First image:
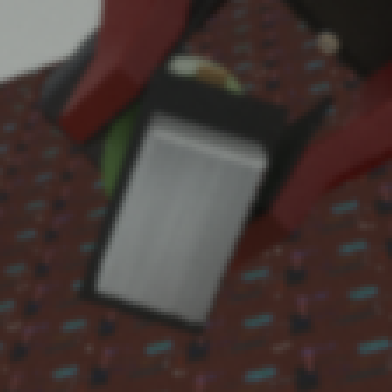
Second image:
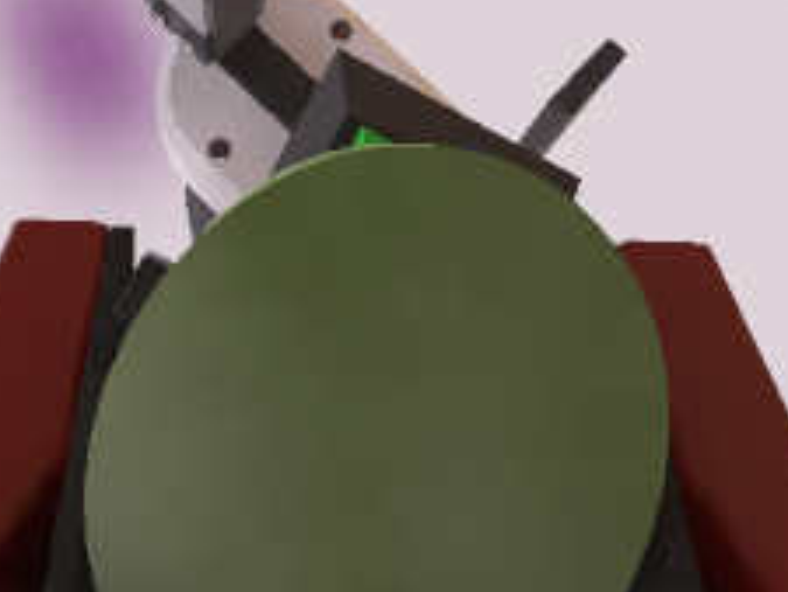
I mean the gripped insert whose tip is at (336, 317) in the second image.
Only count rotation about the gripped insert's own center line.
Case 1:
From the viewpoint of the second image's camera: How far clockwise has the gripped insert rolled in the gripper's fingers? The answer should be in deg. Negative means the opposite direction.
26

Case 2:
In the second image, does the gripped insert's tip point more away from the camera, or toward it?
Away
